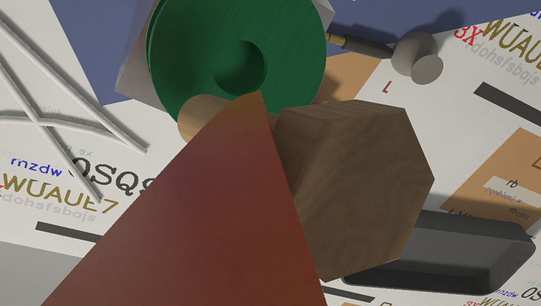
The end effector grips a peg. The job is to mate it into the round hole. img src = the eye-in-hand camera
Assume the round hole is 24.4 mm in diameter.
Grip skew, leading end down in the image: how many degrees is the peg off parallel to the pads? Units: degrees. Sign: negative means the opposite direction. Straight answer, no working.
4
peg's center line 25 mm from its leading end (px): (230, 133)
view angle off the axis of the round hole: 18°
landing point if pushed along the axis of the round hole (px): (191, 99)
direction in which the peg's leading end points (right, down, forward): [-0.46, -0.21, 0.86]
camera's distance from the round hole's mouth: 20.2 cm
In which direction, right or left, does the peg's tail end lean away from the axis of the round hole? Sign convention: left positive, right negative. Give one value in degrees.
-10
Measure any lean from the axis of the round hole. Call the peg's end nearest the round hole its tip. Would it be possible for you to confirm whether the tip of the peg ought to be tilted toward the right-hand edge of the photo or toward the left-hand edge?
It ought to be tilted toward the right-hand edge.
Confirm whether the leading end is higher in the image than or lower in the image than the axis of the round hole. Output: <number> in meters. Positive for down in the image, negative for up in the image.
0.0117
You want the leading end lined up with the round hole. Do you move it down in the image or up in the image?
up
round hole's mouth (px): (240, 68)
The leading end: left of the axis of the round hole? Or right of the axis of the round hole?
left
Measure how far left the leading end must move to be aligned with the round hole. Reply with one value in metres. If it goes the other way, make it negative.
-0.0217
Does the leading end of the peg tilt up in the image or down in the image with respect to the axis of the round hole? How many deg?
down, 7°
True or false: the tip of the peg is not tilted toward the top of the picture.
True
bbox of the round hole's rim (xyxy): [212, 40, 267, 96]
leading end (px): (204, 121)
